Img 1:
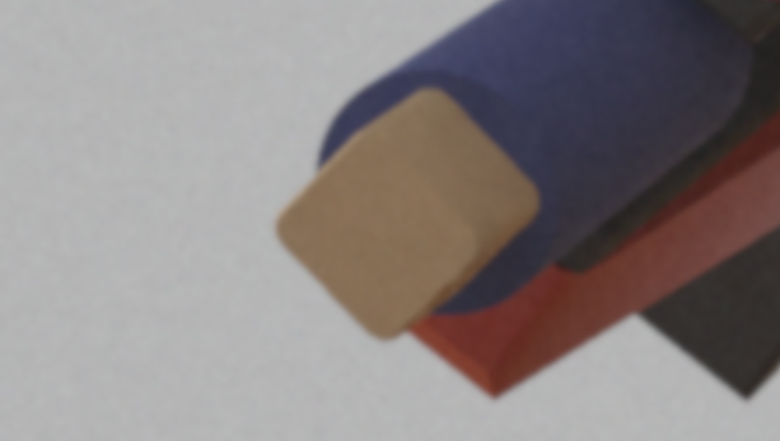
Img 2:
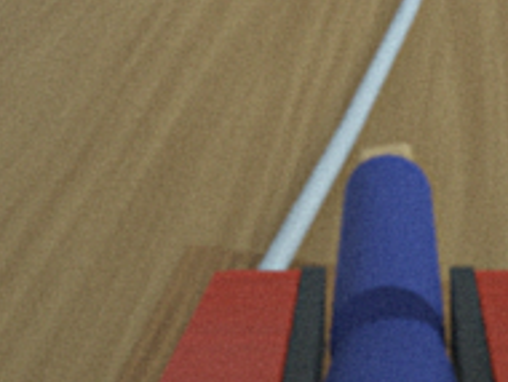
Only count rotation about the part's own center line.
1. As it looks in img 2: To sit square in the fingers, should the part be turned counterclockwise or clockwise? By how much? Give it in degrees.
9° clockwise
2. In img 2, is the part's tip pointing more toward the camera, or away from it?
Away
